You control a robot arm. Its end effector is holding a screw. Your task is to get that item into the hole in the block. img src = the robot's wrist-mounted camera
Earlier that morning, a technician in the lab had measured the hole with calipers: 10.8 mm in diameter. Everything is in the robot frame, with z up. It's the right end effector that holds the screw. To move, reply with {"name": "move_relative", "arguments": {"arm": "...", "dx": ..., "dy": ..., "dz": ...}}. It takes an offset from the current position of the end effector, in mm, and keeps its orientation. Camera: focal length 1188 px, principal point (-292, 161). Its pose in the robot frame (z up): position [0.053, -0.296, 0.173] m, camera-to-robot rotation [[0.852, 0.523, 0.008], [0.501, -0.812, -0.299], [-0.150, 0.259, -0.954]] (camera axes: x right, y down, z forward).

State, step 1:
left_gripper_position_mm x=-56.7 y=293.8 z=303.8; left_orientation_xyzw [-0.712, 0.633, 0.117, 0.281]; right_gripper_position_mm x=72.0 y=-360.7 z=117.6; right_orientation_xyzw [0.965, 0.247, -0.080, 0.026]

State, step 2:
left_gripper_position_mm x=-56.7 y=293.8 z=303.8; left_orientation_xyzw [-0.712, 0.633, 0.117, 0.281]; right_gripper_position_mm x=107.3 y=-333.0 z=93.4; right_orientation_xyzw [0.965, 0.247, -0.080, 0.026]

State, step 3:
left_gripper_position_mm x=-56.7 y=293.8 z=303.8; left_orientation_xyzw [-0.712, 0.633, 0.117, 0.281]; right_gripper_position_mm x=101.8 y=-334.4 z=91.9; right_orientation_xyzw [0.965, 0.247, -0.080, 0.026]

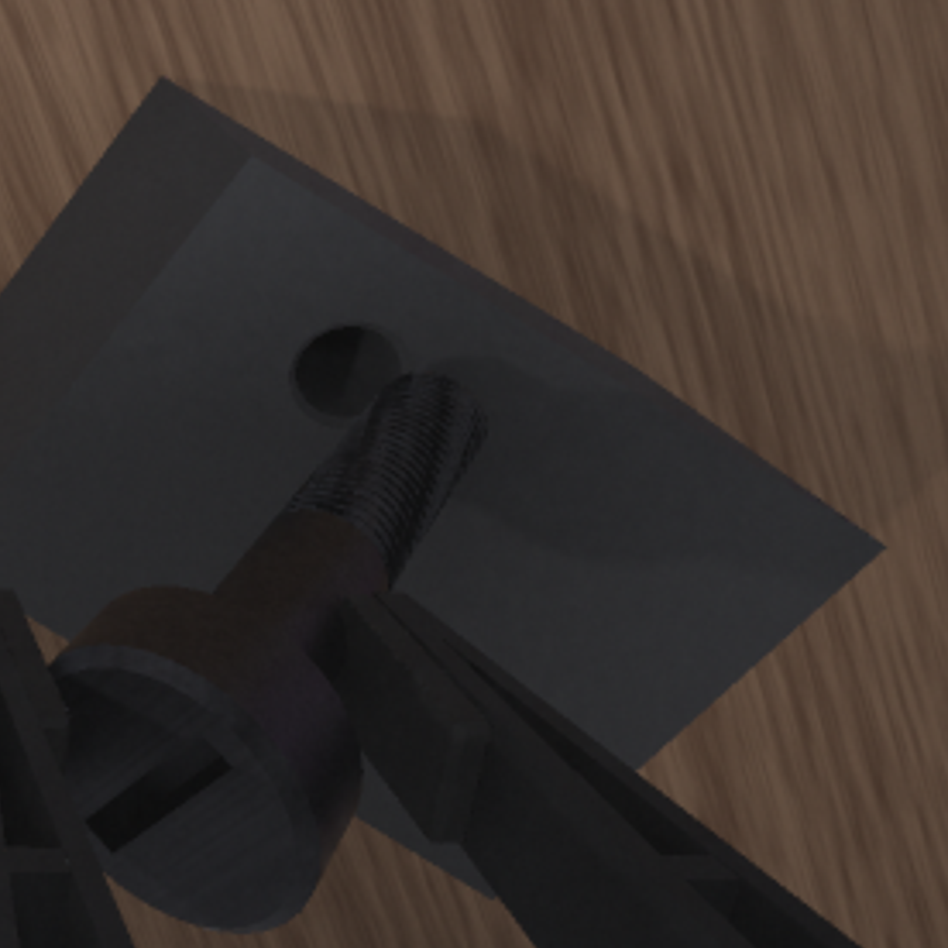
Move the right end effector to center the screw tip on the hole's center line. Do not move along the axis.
{"name": "move_relative", "arguments": {"arm": "right", "dx": -4.9, "dy": -2.2, "dz": 0.0}}
